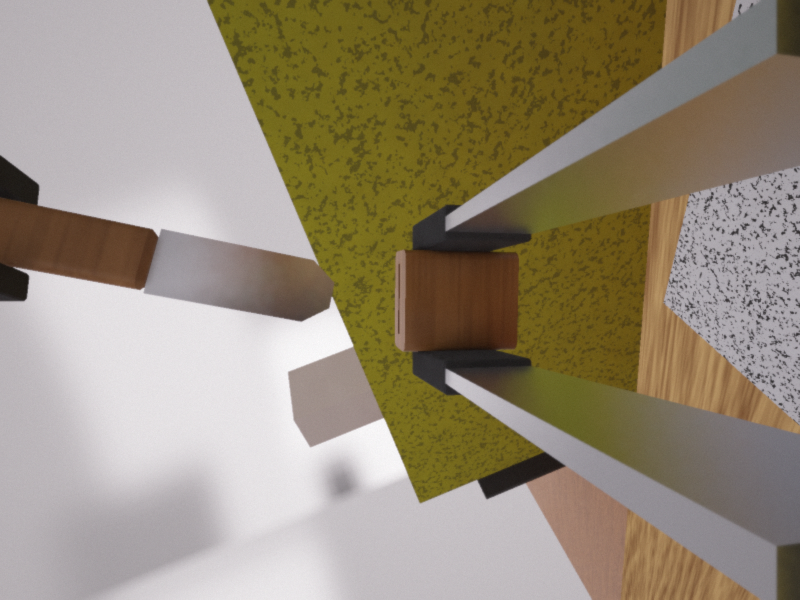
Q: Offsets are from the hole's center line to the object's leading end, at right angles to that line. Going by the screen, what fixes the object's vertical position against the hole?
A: Bring it lower
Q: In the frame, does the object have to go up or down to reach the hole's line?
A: It has to go down in the frame.
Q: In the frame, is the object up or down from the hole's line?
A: It's up from the line in the frame.
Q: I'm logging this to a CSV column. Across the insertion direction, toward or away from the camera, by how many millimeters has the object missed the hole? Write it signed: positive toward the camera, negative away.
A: -12.1
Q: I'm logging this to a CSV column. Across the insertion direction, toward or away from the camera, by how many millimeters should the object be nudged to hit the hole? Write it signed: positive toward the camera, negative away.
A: 12.1
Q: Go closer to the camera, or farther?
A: Closer.
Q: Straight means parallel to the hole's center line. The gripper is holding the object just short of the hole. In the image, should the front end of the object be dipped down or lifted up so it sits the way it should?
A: up
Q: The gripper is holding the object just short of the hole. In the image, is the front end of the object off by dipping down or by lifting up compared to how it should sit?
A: down
